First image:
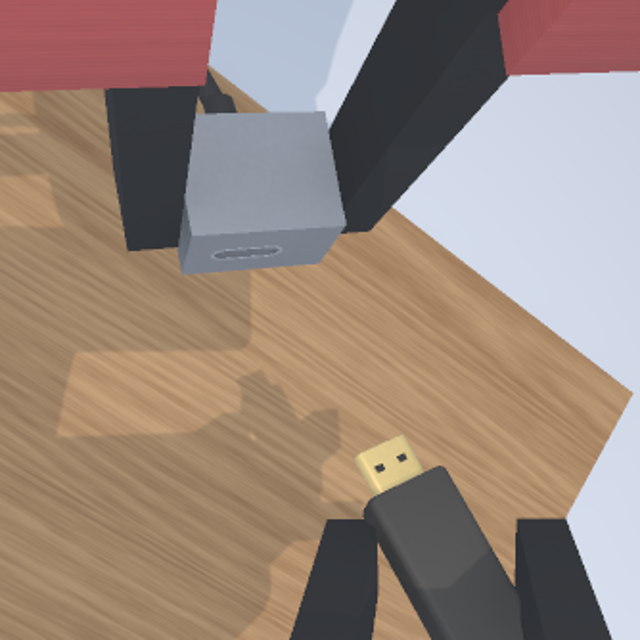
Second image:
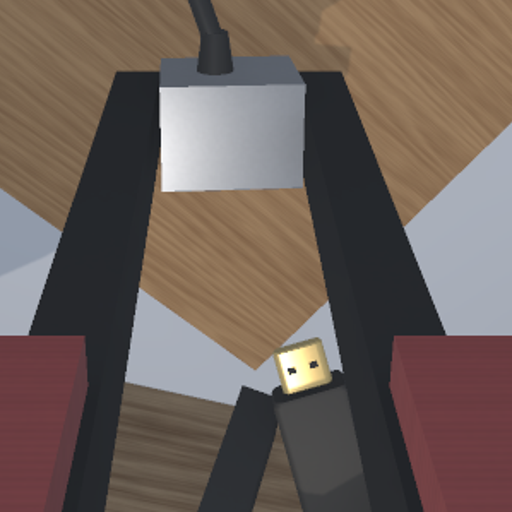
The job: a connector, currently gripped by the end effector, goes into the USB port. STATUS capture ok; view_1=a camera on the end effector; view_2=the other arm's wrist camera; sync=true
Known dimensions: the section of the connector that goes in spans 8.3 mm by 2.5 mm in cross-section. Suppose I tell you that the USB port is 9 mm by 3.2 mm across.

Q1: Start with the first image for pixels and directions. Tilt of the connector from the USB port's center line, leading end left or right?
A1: Left

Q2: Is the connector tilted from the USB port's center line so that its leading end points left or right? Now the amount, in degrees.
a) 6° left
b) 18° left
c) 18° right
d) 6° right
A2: b

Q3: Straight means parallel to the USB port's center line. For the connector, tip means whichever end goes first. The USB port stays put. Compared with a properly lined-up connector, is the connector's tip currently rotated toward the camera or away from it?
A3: The tip is rotated 11° away from the camera.

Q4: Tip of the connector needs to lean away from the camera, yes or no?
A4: No

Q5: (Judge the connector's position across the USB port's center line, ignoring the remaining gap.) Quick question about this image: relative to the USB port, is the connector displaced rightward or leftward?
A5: It's displaced rightward.

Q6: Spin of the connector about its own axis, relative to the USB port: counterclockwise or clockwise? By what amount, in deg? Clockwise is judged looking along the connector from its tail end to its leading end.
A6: Counterclockwise, 1°

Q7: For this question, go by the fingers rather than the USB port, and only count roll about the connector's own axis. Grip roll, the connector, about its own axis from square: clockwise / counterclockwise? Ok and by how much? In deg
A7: Clockwise, 16°
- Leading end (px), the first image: (378, 446)
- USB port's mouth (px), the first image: (246, 253)
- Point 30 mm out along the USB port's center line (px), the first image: (285, 462)
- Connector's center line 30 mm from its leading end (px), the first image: (483, 632)
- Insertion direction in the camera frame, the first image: [-0.19, -0.98, 0.02]
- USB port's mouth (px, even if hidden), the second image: (215, 168)
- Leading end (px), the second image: (296, 345)
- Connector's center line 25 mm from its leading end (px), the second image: (338, 492)
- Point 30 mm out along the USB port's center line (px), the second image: (217, 337)
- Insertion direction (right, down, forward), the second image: [-0.01, -0.97, -0.24]
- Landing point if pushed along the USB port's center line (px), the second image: (299, 173)
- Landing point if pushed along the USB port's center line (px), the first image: (339, 239)
